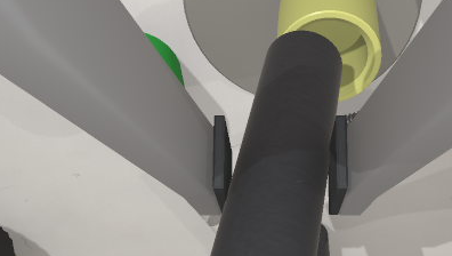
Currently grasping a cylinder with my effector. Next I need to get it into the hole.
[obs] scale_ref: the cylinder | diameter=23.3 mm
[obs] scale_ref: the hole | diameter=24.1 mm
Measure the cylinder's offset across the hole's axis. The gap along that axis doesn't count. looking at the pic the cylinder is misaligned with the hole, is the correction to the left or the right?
to the right
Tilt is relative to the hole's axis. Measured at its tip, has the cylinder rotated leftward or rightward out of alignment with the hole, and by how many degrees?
Rightward, 6°
